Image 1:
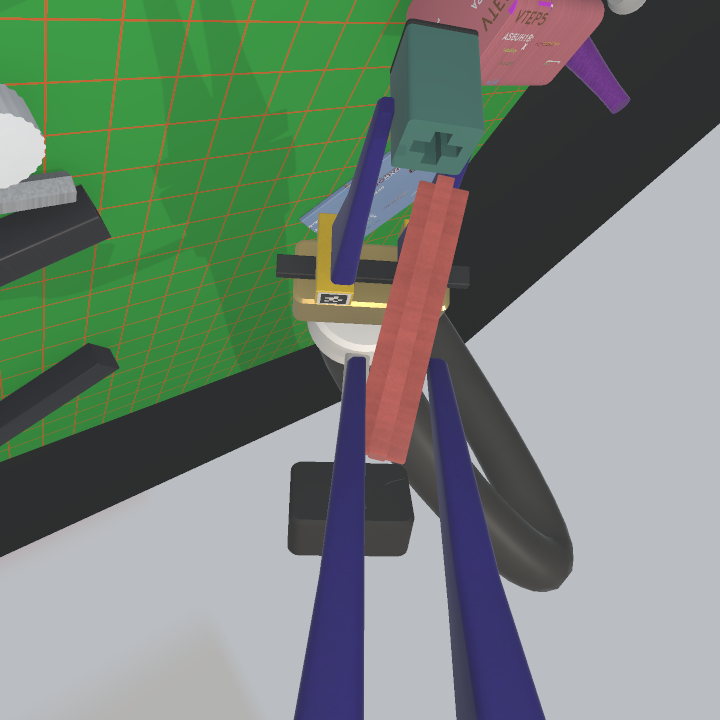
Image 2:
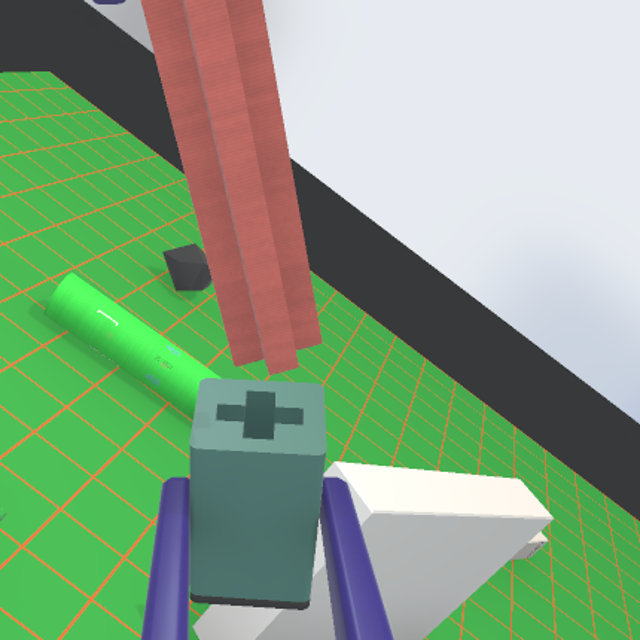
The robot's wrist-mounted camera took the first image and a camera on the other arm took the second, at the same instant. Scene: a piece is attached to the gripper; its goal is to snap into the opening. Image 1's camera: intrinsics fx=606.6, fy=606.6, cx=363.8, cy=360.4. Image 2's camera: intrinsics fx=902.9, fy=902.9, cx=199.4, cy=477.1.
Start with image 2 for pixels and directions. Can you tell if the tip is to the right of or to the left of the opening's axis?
Right
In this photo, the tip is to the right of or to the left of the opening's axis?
Right
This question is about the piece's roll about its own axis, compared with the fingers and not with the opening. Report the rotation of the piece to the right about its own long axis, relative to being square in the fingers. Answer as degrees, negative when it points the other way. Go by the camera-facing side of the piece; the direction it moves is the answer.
1
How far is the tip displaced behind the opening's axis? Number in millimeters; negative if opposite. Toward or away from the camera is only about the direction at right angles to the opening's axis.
-0.4
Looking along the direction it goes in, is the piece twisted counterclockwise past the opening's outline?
Yes.
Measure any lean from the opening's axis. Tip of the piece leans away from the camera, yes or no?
Yes
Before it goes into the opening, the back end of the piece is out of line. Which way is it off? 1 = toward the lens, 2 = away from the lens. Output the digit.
1
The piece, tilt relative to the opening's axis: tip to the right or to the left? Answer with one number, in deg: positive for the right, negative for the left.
13
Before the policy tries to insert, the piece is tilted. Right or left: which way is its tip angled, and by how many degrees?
Right, 13 degrees
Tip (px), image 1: (443, 189)
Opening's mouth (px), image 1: (435, 149)
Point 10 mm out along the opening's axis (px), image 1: (436, 179)
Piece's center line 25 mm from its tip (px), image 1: (423, 270)
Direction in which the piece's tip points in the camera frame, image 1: [0.25, -0.93, 0.26]
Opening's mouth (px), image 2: (259, 414)
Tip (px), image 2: (276, 349)
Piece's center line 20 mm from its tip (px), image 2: (250, 231)
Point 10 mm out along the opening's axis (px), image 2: (262, 360)
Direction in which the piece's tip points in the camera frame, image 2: [0.23, 0.74, 0.63]
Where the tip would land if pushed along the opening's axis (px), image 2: (271, 416)
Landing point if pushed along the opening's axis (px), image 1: (442, 151)
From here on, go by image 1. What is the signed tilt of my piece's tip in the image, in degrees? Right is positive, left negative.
14°
